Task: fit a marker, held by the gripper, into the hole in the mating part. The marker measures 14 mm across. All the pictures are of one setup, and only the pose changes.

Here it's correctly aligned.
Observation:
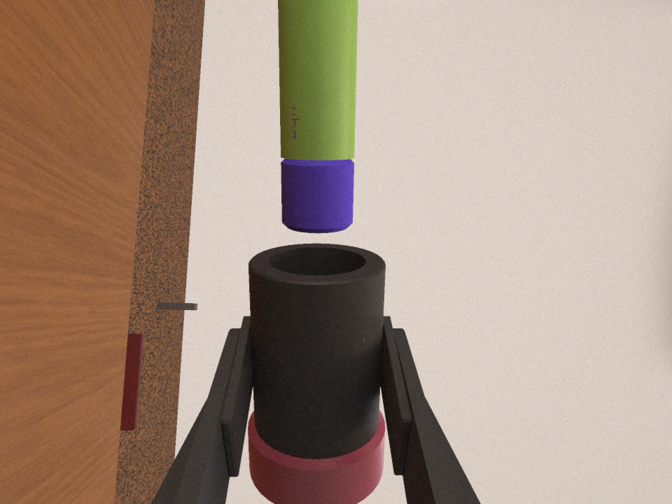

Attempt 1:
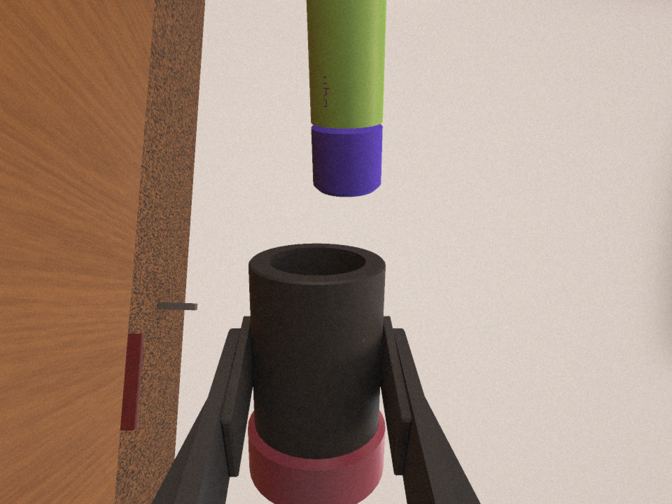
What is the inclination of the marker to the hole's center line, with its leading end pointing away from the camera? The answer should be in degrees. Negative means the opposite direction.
10

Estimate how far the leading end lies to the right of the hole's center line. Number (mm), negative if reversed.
5.9

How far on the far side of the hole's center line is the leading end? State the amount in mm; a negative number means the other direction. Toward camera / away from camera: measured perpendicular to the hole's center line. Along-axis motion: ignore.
6.5
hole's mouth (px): (317, 260)

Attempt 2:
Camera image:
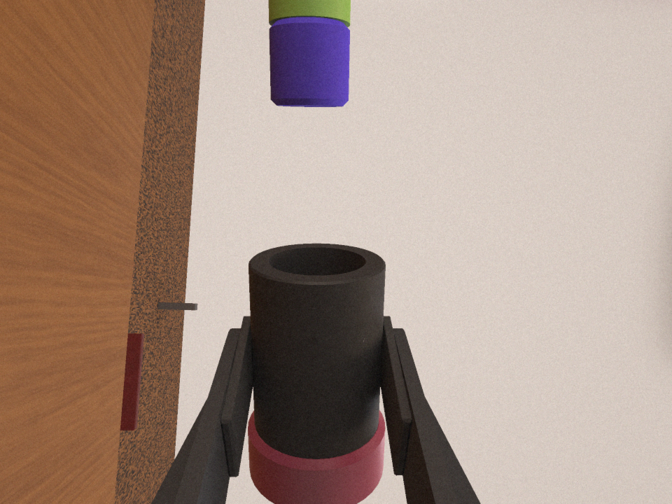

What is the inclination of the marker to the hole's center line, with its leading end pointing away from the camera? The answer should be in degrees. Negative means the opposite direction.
0

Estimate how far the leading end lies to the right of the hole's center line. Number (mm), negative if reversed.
-1.5

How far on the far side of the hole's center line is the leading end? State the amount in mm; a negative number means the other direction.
-2.0
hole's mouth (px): (317, 260)
